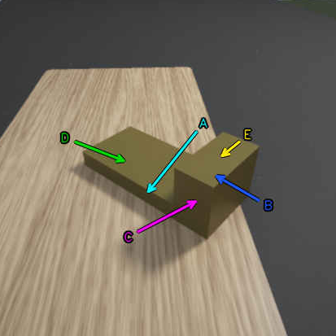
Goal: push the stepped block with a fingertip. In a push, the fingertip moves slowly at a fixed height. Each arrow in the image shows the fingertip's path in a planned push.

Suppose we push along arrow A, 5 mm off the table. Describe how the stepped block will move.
It slides, and turns counterclockwise by about 40° (seen from above).
